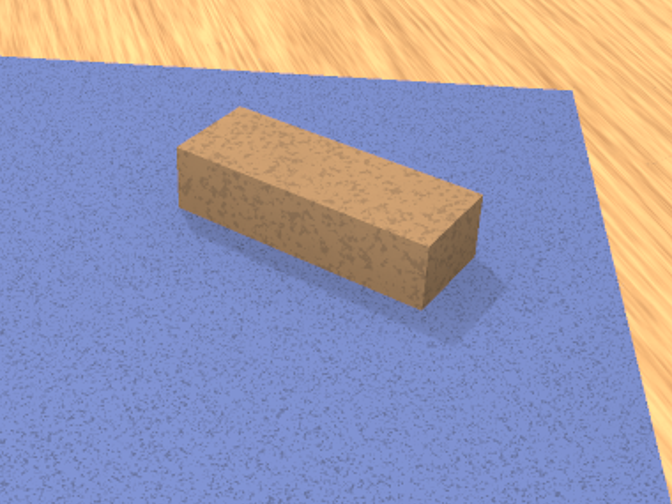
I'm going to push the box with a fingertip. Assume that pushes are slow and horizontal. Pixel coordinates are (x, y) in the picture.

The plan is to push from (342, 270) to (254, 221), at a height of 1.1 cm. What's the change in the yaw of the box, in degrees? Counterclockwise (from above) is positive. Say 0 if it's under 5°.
0
